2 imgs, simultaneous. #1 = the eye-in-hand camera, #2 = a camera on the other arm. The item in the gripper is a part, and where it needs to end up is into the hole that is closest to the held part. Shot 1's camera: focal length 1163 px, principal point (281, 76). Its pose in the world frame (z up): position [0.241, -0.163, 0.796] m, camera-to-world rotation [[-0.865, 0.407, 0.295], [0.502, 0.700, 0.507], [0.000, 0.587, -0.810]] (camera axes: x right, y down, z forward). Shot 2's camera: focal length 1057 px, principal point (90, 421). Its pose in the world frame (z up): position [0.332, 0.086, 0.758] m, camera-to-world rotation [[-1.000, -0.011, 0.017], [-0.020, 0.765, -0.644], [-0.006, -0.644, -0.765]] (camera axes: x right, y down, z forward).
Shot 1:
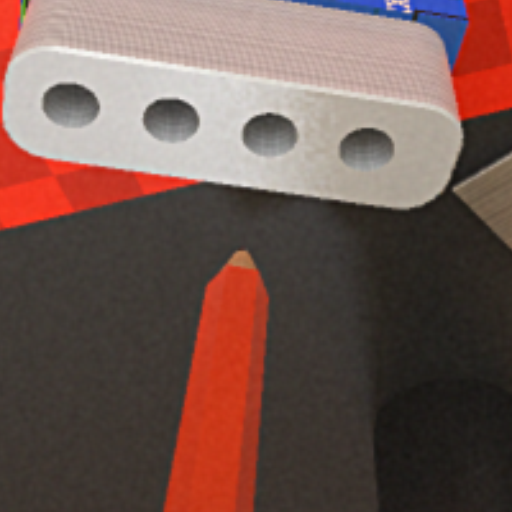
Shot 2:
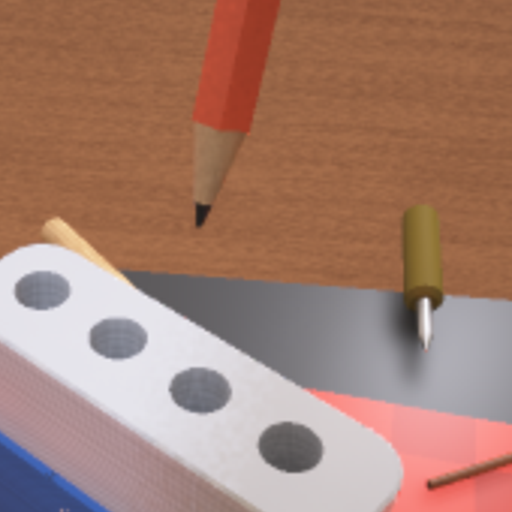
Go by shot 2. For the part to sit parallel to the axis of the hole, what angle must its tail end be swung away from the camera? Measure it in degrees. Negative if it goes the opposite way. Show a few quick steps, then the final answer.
If it were straight, the part would be seen about 51° from end-on
It's seen about 70° from end-on
Its tail end leans 70 - 51 = 19° farther from the camera, so its leading end points closer to the camera
Answer: -19

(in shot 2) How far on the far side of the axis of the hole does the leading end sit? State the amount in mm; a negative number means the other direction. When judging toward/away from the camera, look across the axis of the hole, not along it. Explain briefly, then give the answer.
Shot 2: leading end at (198, 226), hole at (200, 390)
Shot 1: leading end at (243, 248), hole at (269, 135)
Let g be the gap along the axis, d the offset away from shot 2's camera, and s the offset to the right in shot 2
s ≈ -3.0 mm
In shot 2 it looks 25.3 mm out along the axis: 0.67 g + 0.74 d + 0.01 s = 25.3
In shot 1 it looks 19.4 mm out along the axis: 0.63 g - 0.71 d - 0.32 s = 19.4
Solving: g = 33.6 mm, d = 3.8 mm
Answer: +3.8

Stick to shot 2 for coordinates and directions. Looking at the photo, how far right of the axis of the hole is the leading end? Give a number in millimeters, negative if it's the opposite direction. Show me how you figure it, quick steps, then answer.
Leading end at (198, 226), hole at (200, 390)
Gap along the axis ≈ 33.7 mm
Pushed straight in, it lands at (185, 373)
Its miss has a component of 16.8 px left
Scale that way ≈ 5.6 px/mm
Offset = 16.8 / 5.6 = 3.0 mm
Answer: -3.0
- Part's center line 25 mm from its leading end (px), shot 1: (234, 316)
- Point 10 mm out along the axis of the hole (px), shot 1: (269, 168)
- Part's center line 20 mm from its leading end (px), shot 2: (227, 98)
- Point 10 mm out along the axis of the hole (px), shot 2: (204, 351)
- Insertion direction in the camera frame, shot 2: [0.01, 0.64, 0.76]
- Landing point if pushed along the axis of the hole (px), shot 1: (247, 126)

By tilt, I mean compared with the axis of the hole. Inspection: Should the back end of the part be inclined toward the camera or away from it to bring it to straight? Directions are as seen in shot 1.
The back end should be inclined 20° away from the camera.
